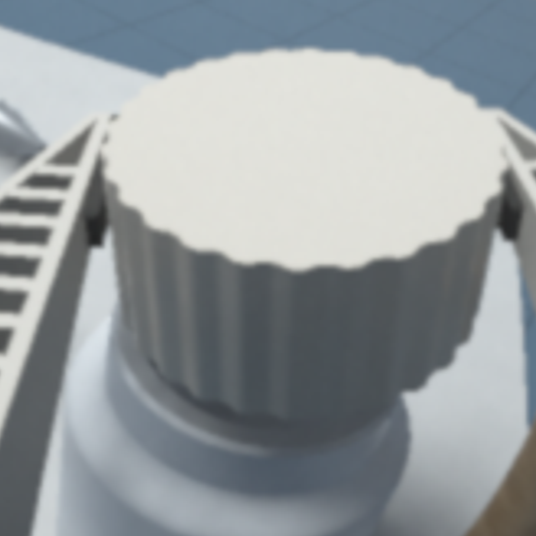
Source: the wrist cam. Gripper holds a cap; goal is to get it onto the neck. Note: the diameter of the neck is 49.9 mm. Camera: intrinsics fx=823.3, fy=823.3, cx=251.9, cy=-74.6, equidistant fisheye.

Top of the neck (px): x=262, y=335
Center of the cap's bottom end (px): x=299, y=282
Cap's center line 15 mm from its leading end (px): x=302, y=206
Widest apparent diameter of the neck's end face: 291 px
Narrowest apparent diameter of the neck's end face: 195 px
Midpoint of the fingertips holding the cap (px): x=297, y=131
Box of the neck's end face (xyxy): [117, 245, 402, 447]
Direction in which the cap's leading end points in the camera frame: [0.00, 0.95, 0.30]
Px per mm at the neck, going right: 6.1
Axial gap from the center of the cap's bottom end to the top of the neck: 1.4 cm
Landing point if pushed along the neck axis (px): x=280, y=343
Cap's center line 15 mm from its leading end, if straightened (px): x=322, y=206

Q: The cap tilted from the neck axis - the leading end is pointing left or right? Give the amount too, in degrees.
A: 10 degrees right

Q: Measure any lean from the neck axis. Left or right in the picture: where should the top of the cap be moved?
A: Right

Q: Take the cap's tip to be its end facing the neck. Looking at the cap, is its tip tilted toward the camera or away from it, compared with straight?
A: away

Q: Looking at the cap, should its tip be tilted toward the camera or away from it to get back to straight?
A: toward
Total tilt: 11 degrees
